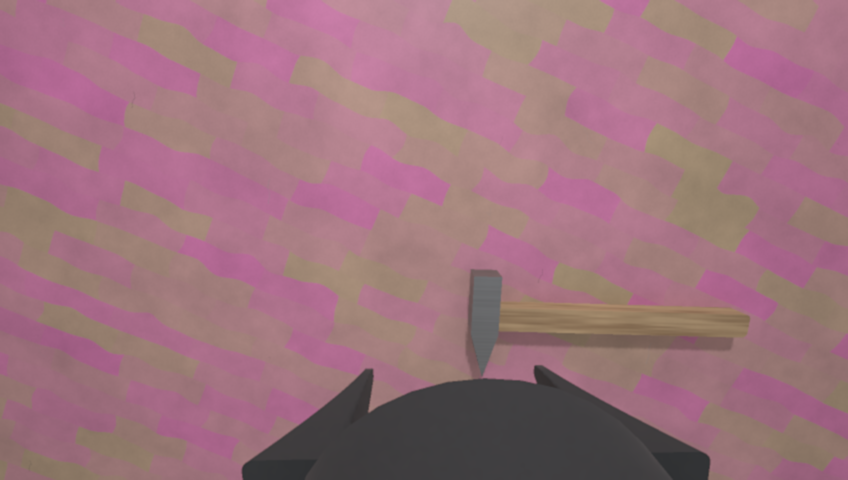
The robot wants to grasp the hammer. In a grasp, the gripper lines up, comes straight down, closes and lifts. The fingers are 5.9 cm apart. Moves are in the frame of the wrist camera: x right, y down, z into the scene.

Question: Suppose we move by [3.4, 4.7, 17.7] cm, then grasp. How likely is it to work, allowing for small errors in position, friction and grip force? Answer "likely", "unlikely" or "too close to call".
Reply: likely

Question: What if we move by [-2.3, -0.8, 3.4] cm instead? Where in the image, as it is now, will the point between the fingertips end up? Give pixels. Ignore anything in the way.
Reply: [397, 327]

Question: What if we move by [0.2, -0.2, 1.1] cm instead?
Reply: [456, 356]

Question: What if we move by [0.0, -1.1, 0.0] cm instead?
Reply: [453, 342]
